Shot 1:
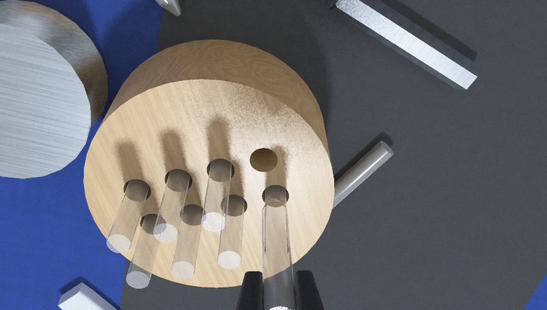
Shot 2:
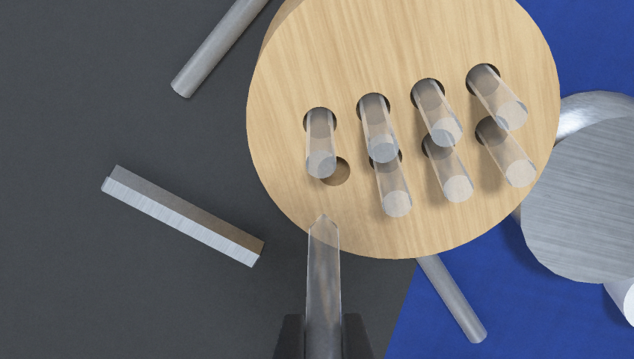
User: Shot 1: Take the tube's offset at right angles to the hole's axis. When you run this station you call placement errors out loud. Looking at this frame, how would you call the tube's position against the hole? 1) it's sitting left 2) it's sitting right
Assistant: 2

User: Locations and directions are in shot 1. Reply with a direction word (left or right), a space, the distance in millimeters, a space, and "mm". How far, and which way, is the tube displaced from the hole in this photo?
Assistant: right 3.5 mm

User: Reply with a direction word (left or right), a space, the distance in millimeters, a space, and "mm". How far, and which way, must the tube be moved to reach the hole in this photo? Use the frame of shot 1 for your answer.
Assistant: left 3.5 mm

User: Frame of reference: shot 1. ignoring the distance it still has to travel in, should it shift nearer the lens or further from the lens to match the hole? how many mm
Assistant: further from the lens, 1.4 mm

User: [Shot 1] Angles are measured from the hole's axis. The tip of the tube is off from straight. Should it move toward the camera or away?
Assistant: toward

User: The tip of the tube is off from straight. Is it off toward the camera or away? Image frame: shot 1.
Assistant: away

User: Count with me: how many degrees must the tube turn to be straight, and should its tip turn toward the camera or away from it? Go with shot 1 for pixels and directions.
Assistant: 5.9 degrees, toward the camera.
